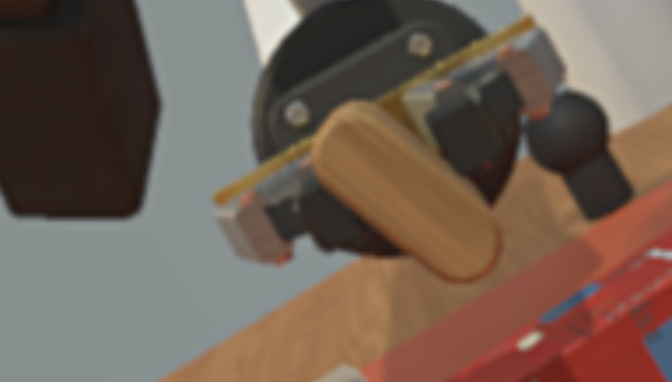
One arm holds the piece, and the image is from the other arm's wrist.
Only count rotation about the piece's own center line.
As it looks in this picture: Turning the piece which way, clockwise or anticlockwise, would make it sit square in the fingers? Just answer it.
clockwise
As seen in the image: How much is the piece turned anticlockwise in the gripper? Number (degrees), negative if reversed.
+21
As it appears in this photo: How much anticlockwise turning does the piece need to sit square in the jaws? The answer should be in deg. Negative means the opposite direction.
-21
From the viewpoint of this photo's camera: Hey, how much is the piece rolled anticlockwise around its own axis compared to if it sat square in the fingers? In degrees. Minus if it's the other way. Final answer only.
+21
